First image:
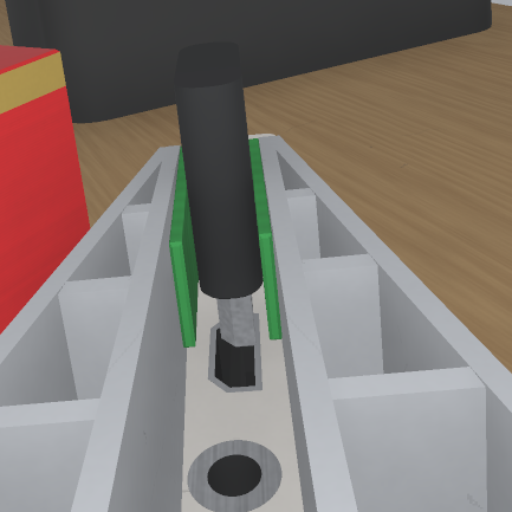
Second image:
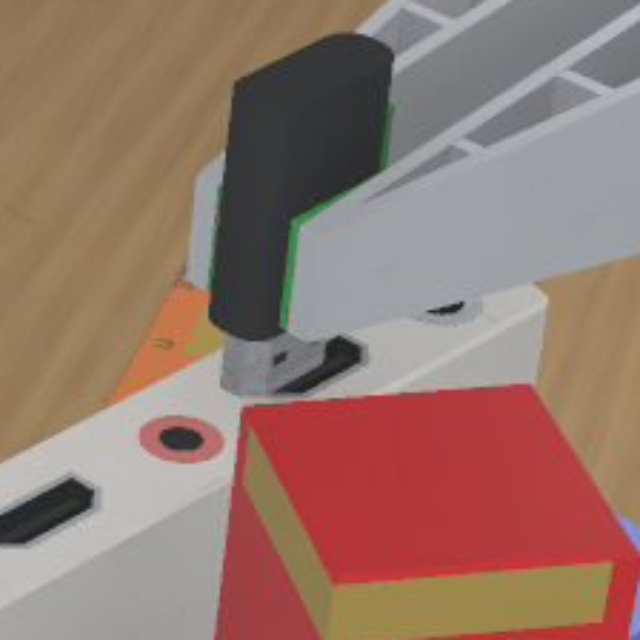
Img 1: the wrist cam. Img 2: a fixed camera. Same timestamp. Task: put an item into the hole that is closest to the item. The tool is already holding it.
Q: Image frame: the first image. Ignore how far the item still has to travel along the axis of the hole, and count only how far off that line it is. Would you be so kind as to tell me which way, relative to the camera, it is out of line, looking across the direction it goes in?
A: Away from the camera

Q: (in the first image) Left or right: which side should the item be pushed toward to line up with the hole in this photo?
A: left
